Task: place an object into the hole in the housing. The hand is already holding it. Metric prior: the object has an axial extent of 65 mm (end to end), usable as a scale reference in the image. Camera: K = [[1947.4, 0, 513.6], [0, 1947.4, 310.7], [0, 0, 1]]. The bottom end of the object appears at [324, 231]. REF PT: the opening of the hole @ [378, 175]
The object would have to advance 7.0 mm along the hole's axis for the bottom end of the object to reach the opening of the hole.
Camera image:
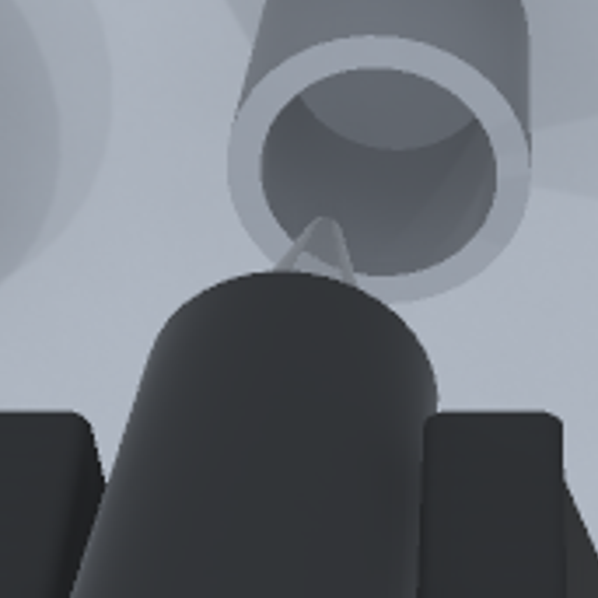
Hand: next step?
Move the object 3.2 mm right. Then push it straight in.
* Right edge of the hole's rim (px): [495, 192]
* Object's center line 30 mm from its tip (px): [274, 485]
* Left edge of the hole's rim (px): [260, 158]
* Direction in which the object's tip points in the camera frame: [0.01, -0.51, 0.86]
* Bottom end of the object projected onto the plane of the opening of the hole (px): [332, 182]
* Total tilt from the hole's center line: 2°
